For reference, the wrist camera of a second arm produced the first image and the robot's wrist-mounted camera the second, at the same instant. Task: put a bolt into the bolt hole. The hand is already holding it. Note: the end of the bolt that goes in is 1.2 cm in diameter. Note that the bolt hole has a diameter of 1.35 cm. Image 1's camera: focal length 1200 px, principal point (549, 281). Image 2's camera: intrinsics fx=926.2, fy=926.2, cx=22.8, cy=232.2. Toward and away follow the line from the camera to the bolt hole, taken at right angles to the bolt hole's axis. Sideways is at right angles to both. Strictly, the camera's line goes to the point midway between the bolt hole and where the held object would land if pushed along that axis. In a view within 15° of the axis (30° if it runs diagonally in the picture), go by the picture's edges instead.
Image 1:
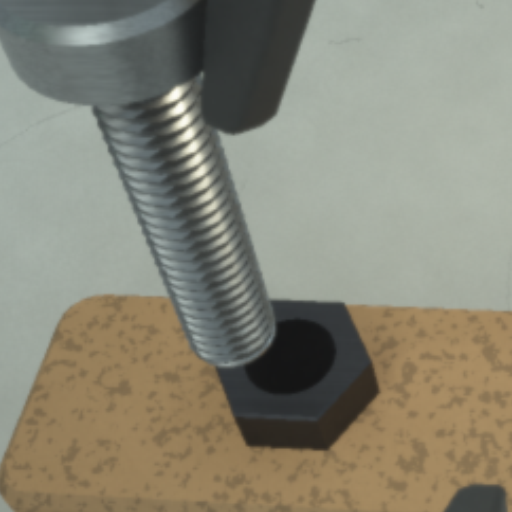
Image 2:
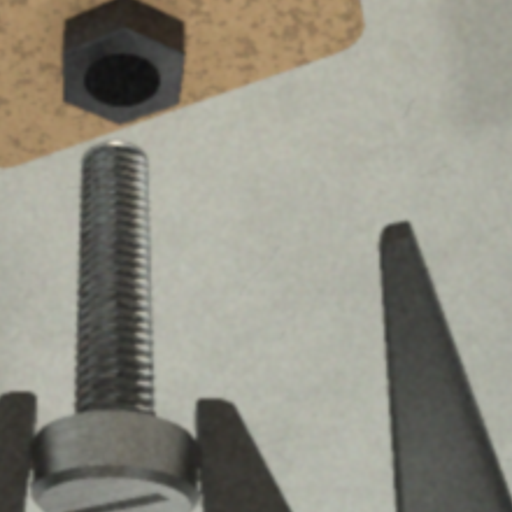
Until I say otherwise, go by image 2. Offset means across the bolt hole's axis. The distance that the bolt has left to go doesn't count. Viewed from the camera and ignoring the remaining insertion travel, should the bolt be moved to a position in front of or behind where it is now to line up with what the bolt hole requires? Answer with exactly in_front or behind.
in_front
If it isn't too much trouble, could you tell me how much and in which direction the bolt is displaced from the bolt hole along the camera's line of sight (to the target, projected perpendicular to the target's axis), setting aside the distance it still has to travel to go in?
6.6 mm away from the camera
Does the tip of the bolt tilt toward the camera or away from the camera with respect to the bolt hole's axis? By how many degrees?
away, 1.4°
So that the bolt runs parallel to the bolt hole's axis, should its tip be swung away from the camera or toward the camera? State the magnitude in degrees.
toward, 1.4°
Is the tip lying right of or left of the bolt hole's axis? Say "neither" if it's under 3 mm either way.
neither
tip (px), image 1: (233, 333)
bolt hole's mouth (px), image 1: (290, 355)
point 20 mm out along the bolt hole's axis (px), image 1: (259, 271)
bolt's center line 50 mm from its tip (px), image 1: (131, 48)
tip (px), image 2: (114, 161)
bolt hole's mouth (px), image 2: (122, 81)
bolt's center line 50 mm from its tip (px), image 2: (114, 429)
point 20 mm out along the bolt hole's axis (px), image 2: (119, 169)
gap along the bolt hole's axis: 12.8 mm
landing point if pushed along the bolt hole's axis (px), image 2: (116, 106)
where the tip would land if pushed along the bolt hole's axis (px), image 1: (255, 385)
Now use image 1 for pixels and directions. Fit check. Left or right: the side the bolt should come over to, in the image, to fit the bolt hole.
Right
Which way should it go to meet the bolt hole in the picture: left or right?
Right
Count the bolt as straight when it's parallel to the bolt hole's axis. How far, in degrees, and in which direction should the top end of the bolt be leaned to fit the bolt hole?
1.8° to the left
